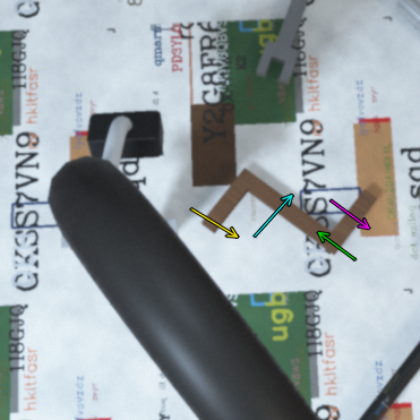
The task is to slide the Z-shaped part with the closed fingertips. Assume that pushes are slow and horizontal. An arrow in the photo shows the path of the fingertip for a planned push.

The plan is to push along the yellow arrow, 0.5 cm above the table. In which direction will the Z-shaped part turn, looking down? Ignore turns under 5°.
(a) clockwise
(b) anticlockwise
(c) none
b

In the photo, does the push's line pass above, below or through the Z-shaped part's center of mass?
Below it

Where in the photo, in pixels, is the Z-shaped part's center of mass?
(289, 211)

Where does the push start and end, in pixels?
From (191, 209) to (237, 236)
